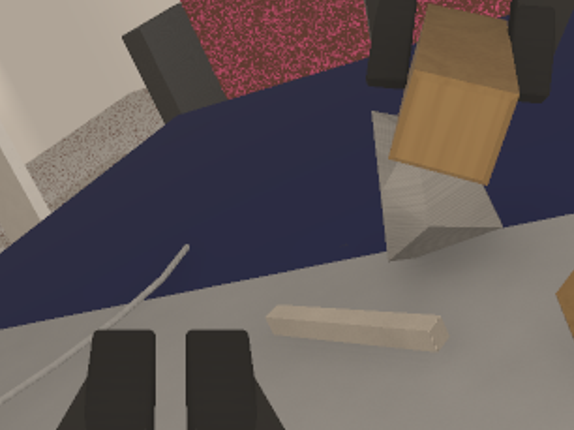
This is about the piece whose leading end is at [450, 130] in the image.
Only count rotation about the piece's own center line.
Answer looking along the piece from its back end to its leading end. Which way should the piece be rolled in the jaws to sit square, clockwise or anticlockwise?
clockwise
